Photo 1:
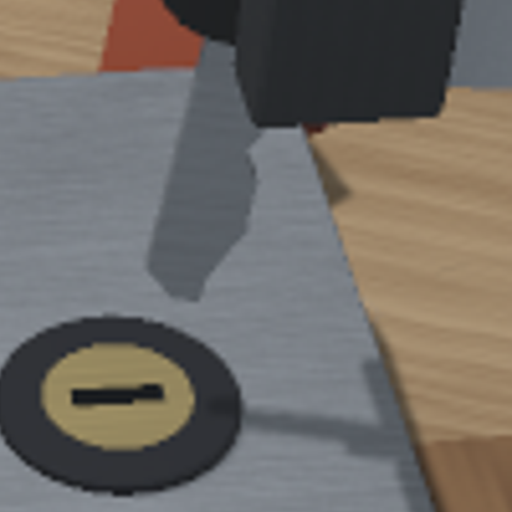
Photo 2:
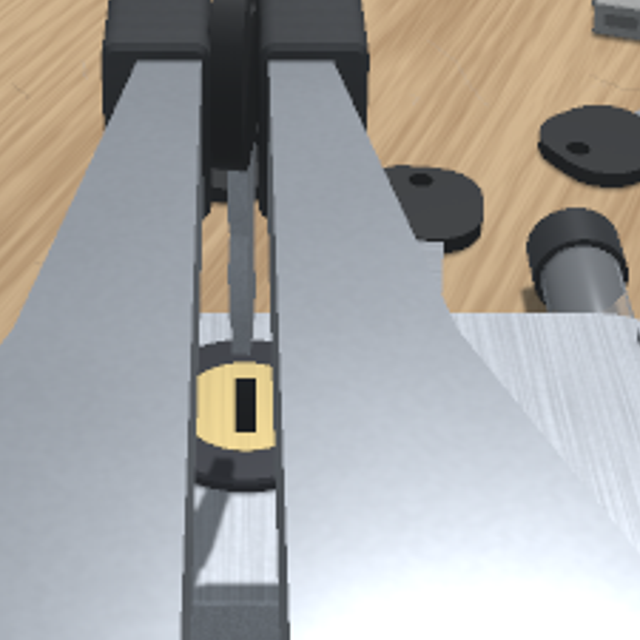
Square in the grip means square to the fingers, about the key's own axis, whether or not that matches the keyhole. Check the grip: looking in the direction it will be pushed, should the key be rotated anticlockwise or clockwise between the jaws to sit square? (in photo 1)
It should be rotated anticlockwise between the jaws.
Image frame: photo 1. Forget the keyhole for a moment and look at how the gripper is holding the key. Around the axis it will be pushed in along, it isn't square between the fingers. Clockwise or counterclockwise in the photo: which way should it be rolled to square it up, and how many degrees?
counterclockwise, 7 degrees
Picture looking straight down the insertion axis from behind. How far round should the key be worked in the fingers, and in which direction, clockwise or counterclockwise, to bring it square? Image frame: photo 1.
7° counterclockwise
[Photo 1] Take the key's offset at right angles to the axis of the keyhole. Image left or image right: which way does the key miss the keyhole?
Image right
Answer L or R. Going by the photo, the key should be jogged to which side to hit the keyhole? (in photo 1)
L
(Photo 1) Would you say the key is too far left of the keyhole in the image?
No
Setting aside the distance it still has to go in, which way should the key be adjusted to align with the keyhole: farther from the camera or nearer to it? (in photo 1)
Nearer
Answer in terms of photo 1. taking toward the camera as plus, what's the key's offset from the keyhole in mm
-0.8 mm
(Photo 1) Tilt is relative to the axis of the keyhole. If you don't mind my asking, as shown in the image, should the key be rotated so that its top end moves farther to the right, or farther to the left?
Its top end should move 8° farther to the left.
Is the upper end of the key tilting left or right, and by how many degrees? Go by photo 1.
Right, 8 degrees
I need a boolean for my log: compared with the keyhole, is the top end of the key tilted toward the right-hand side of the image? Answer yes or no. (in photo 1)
yes
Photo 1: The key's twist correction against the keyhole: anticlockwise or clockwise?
The twist correction is anticlockwise.
